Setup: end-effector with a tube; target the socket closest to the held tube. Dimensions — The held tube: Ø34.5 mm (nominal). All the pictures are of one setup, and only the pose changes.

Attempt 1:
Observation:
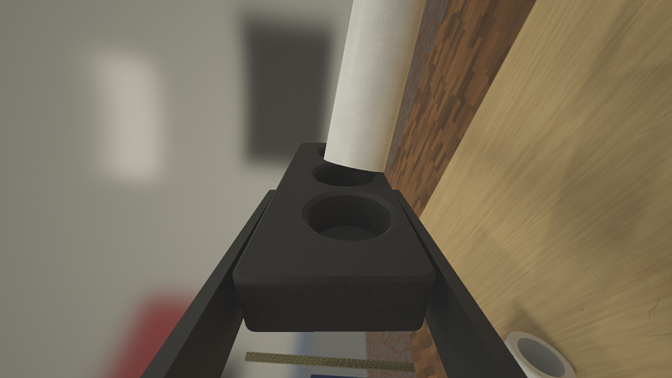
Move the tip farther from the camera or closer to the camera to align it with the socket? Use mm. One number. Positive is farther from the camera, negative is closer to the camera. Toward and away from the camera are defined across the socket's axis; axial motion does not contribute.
3
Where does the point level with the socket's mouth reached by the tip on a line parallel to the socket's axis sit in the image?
(353, 174)
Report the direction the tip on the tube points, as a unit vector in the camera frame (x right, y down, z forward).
[-0.20, 0.96, 0.21]
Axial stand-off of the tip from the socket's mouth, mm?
6 mm

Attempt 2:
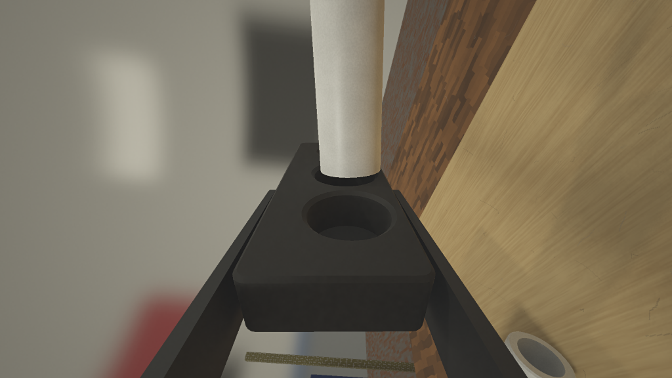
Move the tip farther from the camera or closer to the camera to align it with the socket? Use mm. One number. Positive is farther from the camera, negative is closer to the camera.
0
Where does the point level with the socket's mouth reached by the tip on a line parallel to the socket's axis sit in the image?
(350, 172)
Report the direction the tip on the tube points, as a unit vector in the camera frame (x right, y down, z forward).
[0.04, 0.94, 0.33]
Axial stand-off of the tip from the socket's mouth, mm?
2 mm

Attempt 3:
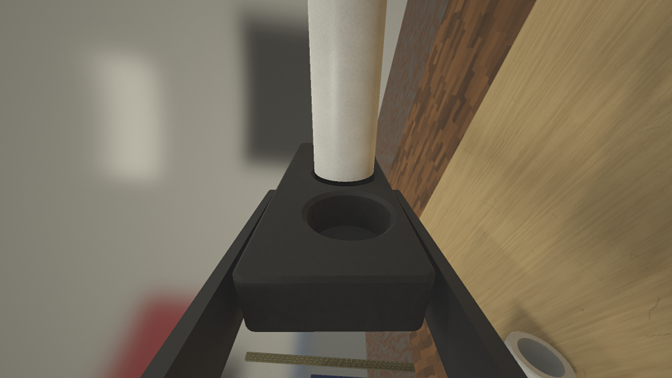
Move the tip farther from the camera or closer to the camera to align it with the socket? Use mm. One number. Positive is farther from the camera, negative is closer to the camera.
0
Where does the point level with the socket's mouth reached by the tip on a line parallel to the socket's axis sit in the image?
(343, 172)
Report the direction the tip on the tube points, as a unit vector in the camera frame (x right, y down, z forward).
[0.00, 0.90, 0.43]
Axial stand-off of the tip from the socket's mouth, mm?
2 mm

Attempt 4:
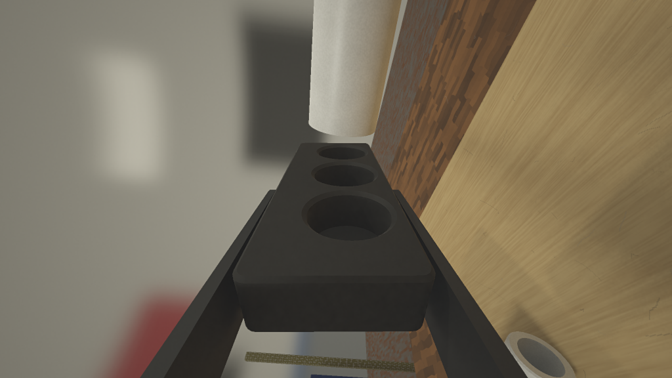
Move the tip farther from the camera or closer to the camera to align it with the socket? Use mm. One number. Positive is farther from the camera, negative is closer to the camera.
5
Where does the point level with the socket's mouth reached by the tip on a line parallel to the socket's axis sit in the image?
(341, 175)
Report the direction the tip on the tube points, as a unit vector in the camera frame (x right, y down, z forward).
[-0.11, 0.84, 0.53]
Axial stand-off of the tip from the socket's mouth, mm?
28 mm

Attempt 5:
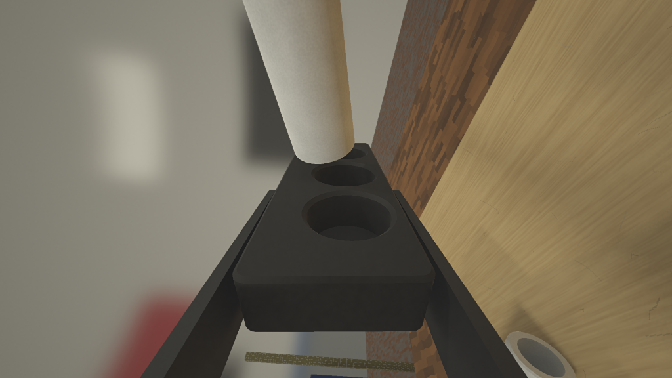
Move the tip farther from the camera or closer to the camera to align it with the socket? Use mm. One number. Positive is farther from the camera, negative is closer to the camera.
-2
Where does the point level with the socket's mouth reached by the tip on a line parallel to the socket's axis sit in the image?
(324, 171)
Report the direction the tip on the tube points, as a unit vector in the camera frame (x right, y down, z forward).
[0.15, 0.69, 0.71]
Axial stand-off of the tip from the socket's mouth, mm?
16 mm

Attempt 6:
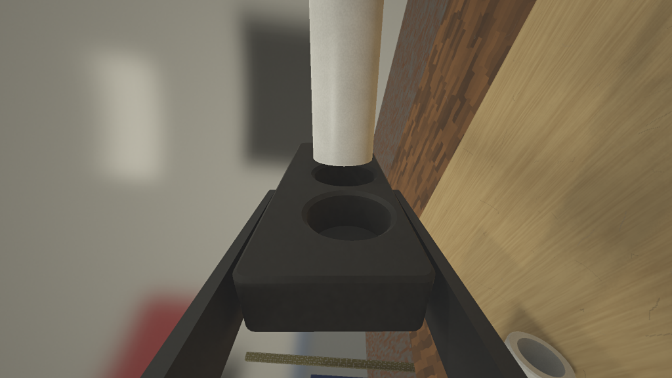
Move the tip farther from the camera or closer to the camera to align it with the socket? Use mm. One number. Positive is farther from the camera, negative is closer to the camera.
-4
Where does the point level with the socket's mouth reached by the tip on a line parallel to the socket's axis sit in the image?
(342, 169)
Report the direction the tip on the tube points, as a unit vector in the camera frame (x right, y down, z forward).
[-0.01, 0.92, 0.39]
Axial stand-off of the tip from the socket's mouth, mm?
8 mm

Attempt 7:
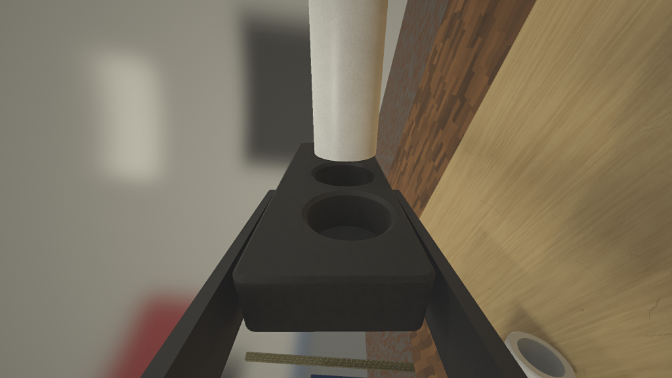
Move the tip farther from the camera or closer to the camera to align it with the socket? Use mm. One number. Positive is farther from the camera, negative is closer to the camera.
0
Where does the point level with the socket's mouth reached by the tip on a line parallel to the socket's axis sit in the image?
(344, 172)
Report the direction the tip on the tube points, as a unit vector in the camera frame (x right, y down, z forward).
[0.00, 0.90, 0.43]
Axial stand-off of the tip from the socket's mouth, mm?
13 mm
